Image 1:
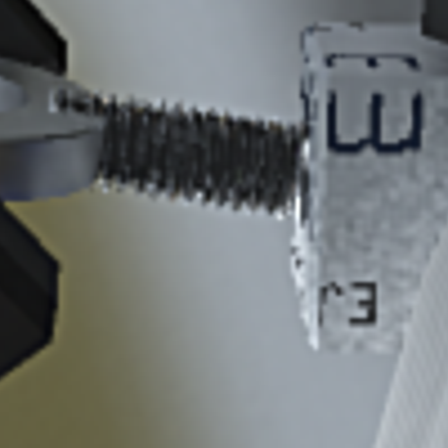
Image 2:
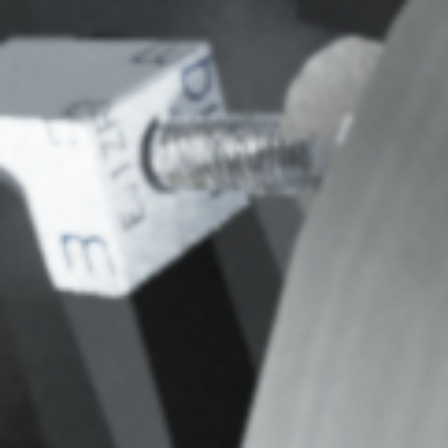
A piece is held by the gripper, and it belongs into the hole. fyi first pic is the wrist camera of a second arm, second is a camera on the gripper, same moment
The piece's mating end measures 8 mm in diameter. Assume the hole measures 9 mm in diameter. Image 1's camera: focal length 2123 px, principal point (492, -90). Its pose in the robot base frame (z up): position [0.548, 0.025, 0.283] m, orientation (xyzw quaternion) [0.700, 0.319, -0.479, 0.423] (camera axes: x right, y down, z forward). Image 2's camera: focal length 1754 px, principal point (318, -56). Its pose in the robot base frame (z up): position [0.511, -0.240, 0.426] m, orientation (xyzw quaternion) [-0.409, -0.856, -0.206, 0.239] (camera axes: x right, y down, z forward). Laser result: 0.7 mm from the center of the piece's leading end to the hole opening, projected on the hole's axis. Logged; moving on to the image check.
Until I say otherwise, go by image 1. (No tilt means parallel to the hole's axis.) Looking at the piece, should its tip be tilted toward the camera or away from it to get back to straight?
toward
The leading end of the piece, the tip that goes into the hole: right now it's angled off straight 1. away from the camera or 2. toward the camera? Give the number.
1
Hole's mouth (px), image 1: (304, 171)
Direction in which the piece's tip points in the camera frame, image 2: [-0.87, 0.04, 0.49]
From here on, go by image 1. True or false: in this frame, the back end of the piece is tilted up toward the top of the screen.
True
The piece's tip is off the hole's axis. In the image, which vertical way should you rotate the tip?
Up
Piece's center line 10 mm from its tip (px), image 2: (253, 153)
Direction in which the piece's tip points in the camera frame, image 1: [0.96, 0.18, 0.21]
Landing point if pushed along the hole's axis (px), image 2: (168, 151)
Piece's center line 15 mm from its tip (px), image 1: (106, 141)
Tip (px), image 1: (295, 171)
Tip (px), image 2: (172, 151)
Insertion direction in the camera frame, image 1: [0.99, 0.03, 0.16]
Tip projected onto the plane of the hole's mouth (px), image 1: (304, 171)
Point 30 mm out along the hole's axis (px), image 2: (397, 169)
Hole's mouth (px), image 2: (168, 151)
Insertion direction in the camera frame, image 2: [-0.78, 0.02, 0.62]
